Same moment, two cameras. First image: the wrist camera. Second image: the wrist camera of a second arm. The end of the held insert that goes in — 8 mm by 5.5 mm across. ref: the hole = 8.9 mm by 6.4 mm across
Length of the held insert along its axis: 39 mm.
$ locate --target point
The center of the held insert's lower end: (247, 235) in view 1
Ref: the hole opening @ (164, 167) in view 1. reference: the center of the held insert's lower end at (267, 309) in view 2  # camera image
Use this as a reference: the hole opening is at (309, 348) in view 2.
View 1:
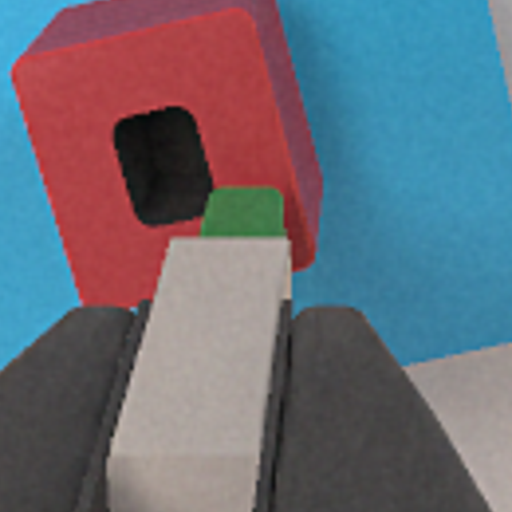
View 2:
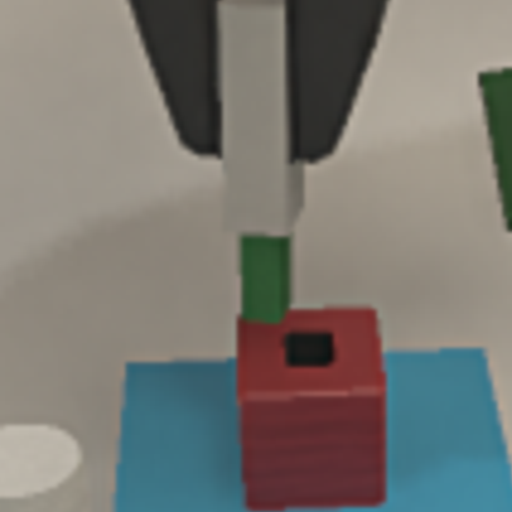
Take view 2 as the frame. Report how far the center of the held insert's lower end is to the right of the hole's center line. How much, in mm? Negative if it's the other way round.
-5.1

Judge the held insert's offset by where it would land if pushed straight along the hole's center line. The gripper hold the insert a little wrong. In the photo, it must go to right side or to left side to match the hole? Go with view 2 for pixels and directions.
Right side

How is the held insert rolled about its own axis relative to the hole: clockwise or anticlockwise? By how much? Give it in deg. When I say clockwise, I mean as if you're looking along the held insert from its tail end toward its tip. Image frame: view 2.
13 deg clockwise

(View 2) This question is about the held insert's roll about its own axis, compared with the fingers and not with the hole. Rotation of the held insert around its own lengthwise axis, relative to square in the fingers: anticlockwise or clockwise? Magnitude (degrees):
0 deg

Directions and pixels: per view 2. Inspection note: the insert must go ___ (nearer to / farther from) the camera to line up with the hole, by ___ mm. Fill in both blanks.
Nearer to, 5.7 mm

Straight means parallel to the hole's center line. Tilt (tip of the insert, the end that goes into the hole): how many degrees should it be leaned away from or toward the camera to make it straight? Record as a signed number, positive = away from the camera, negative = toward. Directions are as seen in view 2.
5°

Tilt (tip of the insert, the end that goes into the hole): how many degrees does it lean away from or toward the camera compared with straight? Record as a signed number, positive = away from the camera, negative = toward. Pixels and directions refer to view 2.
-5°

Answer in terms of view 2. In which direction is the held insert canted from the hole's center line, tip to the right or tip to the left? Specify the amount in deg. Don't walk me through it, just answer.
1 deg left

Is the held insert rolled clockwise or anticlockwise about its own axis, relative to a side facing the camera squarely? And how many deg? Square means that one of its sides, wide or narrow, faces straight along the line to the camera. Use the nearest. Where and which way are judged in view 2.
Can't tell exactly from this view: probably between 19 deg clockwise and 15 deg anticlockwise. A closer look or another angle would help.

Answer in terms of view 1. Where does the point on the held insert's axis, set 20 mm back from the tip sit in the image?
(221, 369)

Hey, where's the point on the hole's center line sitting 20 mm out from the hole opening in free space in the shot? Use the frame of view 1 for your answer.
(125, 263)

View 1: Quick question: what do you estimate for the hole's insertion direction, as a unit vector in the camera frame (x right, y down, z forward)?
[0.00, -0.28, 0.96]

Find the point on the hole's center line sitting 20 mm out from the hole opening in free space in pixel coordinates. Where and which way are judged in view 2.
(305, 200)

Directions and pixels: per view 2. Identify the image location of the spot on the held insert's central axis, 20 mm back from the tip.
(264, 155)

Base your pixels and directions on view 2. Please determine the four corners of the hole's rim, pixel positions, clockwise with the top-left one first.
(282, 331), (332, 329), (336, 366), (284, 368)

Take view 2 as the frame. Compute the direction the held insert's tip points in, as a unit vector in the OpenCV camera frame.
[0.02, 0.79, 0.61]

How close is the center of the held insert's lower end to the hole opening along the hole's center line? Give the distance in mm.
2.6 mm

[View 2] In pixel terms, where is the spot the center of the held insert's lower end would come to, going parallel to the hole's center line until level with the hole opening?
(268, 327)

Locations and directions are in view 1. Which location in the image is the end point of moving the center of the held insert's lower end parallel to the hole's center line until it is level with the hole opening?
(250, 223)
